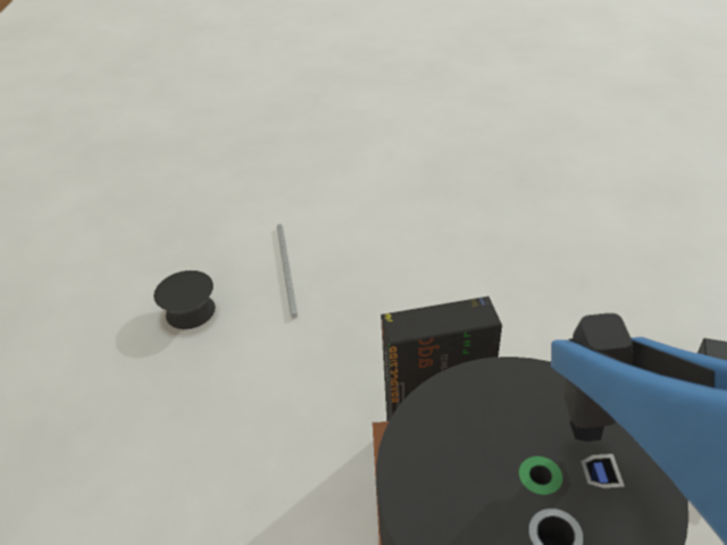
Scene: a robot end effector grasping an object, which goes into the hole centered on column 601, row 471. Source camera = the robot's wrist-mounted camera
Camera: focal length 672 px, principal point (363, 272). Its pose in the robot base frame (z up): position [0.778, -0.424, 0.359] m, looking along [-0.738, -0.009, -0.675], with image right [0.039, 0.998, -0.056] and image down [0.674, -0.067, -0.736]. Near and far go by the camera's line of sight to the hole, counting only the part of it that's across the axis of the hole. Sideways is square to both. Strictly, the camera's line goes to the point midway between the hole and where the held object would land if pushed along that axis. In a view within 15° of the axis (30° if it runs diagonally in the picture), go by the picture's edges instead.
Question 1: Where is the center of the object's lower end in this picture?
(584, 430)
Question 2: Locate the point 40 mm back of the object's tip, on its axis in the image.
(603, 343)
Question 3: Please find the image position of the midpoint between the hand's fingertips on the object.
(596, 351)
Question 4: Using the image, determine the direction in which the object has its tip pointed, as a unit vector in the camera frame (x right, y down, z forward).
[0.10, 0.72, 0.68]
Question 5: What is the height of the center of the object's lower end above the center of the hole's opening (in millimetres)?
7.6 mm
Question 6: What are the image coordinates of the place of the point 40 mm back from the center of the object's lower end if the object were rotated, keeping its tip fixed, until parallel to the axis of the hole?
(610, 341)
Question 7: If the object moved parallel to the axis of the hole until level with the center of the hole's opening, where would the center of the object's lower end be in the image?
(580, 444)
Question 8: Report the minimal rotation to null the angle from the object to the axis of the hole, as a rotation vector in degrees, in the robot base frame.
[-3, -1, 0]
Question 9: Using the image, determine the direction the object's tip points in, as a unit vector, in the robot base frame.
[-0.01, 0.05, -1.00]
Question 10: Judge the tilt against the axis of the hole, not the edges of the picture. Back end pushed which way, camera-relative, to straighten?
Away from the camera.
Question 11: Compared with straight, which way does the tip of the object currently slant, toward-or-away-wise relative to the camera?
Away from the camera
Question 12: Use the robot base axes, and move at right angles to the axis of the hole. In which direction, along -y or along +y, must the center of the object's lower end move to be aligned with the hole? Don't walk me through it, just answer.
+y
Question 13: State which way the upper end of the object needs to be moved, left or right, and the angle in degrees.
Right, 2 degrees
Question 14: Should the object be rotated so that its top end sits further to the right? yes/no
yes
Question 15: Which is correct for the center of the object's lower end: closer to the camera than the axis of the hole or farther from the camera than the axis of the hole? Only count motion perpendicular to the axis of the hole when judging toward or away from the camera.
farther
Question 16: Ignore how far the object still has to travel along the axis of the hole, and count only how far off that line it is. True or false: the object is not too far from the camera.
False
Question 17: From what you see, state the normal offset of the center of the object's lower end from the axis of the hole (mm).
10.0 mm
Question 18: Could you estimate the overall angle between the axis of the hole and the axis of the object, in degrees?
3°
